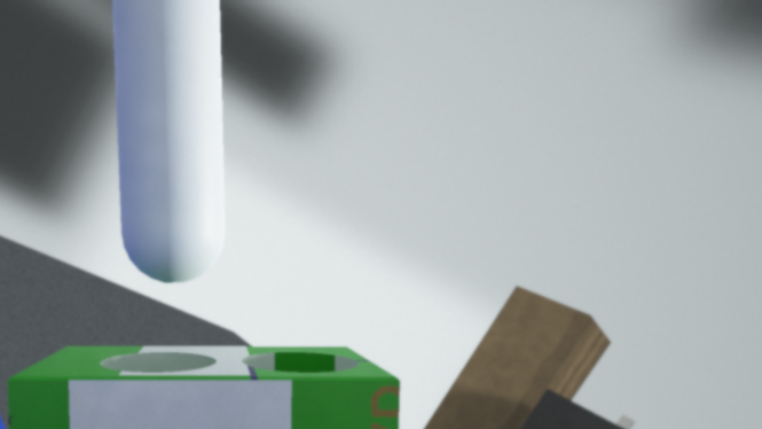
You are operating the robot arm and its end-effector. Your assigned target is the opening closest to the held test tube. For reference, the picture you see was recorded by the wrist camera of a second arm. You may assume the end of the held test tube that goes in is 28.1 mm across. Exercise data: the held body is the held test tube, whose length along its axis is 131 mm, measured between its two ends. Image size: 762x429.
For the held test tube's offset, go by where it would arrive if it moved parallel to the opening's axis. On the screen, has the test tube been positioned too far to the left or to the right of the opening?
It has been positioned too far to the right.

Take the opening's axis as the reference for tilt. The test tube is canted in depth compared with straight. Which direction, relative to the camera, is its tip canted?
Toward the camera

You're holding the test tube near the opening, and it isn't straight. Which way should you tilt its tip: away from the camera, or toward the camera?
away

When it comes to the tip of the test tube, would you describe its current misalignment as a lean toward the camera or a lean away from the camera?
Toward

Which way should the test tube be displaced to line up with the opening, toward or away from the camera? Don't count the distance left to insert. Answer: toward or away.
toward

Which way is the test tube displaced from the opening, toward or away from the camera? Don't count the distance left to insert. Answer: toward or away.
away
